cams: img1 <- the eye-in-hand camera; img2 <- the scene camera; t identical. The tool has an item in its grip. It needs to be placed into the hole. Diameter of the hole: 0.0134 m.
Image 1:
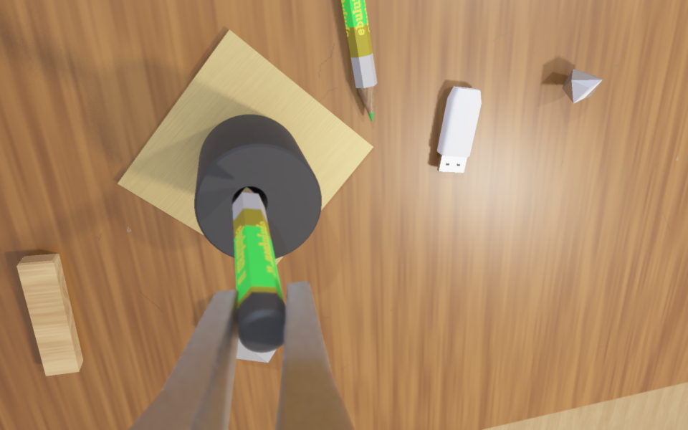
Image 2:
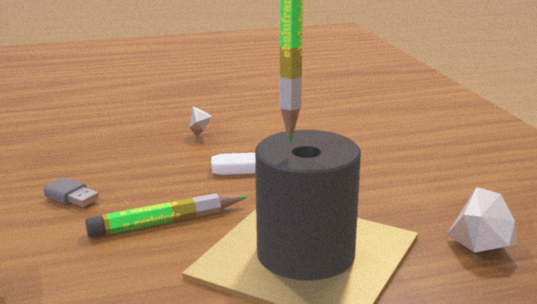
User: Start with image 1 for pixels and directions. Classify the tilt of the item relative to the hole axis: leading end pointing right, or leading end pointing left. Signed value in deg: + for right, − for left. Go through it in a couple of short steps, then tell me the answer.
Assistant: Leading end at (246, 188)
50 mm back along its center line: (254, 250)
If it were straight, that would be at (256, 250)
The difference has a component of 2.1 px left
At about 3.78 px/mm, that's 2.1 / 3.78 = 0.6 mm
Its rear end leans asin(0.6 / 50) = 1° that way, so its leading end points right
Answer: 1
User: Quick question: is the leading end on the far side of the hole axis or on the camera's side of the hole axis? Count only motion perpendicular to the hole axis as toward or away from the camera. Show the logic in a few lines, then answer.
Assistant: Image 1: leading end at (246, 188), hole at (249, 203)
Image 2: leading end at (290, 142), hole at (306, 151)
Let g be the gap along the axis, d the offset away from image 1's camera, and s the offset to the right in image 1
s ≈ -0.4 mm
In image 1 it looks -5.3 mm out along the axis: 0.36 g + 0.93 d = -5.3
In image 2 it looks 3.9 mm out along the axis: 0.92 g + 0.14 d + 0.38 s = 3.9
Solving: g = 5.6 mm, d = -7.9 mm
Answer: Camera's side
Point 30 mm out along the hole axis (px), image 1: (255, 236)
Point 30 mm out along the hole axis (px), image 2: (307, 87)
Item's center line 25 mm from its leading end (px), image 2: (290, 88)
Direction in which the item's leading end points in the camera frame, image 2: [0.00, 0.91, 0.41]
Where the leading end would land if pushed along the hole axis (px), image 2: (289, 154)
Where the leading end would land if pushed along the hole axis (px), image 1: (245, 183)
